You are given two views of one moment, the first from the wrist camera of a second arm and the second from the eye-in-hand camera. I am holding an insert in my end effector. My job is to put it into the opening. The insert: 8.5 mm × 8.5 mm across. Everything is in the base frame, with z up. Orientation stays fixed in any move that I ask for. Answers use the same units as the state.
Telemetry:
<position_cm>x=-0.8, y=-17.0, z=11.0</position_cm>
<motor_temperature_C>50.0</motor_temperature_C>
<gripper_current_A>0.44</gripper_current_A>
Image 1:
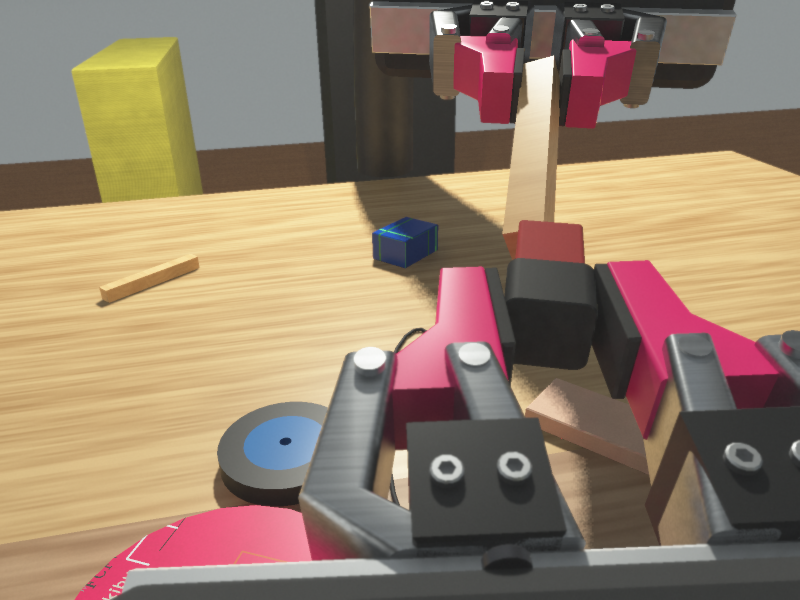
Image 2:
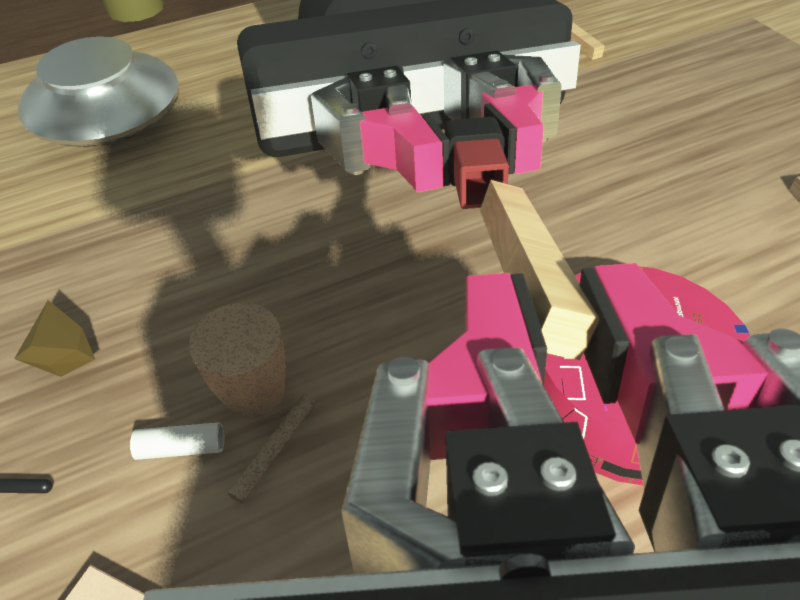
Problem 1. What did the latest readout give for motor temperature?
50.0 C
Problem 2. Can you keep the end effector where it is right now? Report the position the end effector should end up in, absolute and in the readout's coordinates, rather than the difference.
x=-0.8, y=-17.0, z=11.0
